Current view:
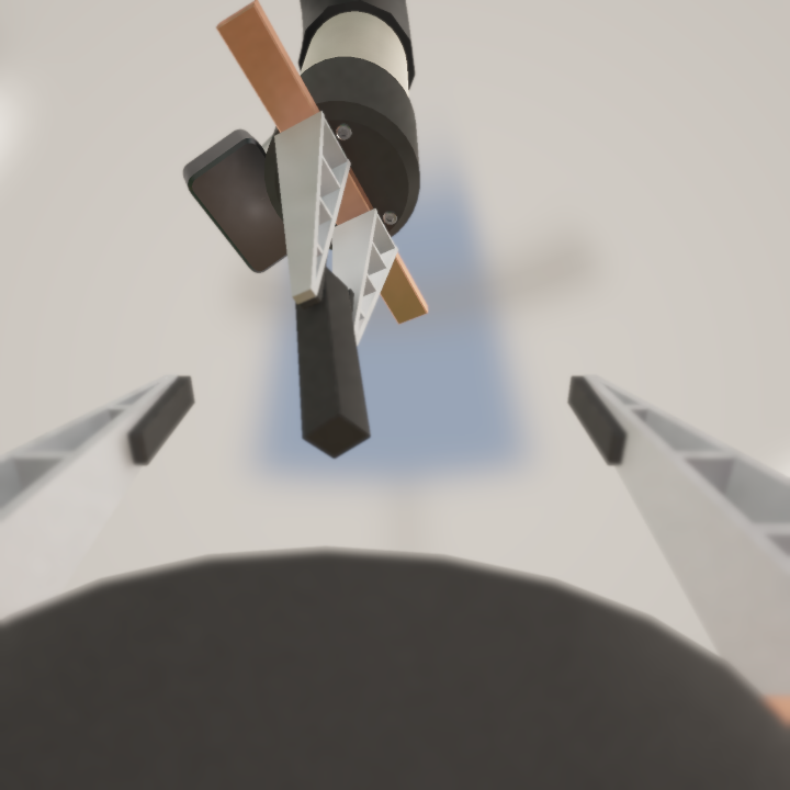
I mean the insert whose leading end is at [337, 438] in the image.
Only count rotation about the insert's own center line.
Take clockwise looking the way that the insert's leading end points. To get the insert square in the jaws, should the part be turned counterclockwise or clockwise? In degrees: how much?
11° counterclockwise
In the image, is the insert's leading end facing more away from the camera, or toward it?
toward
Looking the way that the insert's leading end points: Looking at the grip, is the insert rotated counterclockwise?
no
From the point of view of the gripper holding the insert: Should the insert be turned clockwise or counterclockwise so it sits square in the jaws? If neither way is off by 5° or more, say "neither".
counterclockwise
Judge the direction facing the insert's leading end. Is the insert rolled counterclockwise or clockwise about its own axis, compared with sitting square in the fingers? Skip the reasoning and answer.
counterclockwise
